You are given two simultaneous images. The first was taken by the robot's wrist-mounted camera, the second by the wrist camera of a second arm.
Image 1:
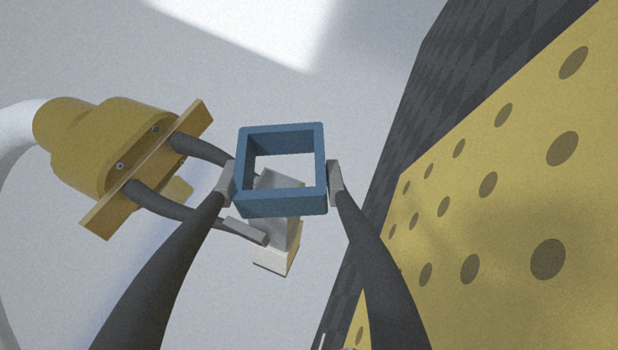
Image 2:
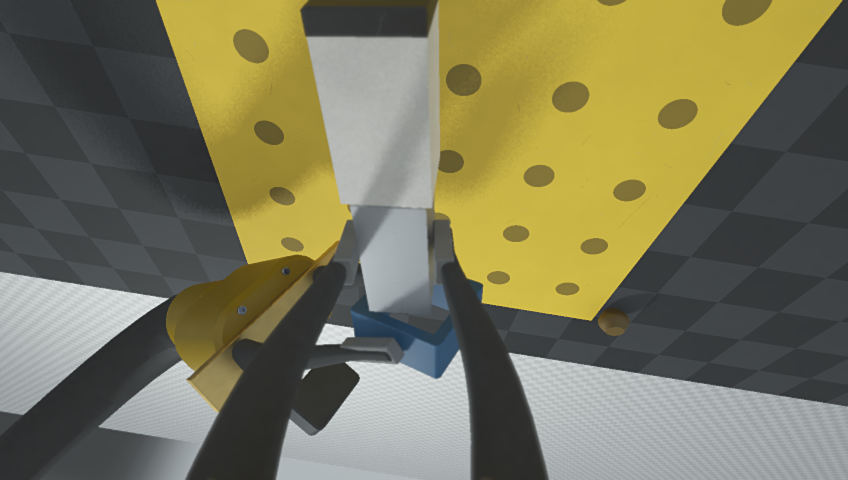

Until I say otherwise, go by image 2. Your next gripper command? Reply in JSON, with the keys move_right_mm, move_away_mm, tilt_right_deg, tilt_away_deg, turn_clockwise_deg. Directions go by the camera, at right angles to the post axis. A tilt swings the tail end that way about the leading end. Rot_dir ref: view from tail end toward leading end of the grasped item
{"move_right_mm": -5.7, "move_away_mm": -1.7, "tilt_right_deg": 2, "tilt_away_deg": 9, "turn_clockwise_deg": 23}
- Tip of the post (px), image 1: x=275, y=191
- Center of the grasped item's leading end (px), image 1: x=285, y=180
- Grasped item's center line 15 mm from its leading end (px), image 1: x=280, y=162
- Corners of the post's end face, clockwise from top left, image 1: x=266, y=169, x=300, y=182, x=285, y=214, x=249, y=199
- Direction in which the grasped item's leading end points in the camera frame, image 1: [0.08, 0.55, 0.83]
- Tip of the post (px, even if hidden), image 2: x=404, y=292
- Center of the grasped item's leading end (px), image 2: x=418, y=296
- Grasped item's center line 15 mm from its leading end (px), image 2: x=419, y=322
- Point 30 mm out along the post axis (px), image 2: x=408, y=335
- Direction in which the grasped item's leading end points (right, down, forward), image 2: [-0.01, -0.83, -0.56]
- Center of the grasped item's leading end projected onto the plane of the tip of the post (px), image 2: x=418, y=288
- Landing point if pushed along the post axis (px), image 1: x=284, y=184

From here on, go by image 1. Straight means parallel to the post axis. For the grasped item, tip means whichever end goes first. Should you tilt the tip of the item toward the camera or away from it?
away
